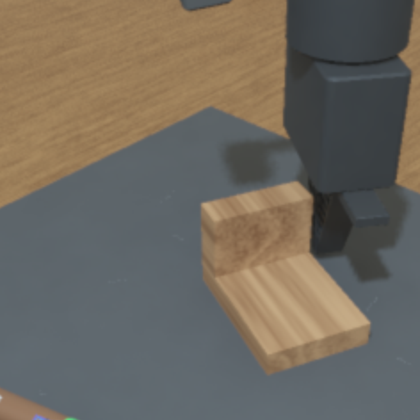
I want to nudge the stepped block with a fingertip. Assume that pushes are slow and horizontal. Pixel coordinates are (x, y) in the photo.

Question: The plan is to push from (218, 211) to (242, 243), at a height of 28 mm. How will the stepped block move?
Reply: It slides, and turns counterclockwise by about 5° (seen from above).
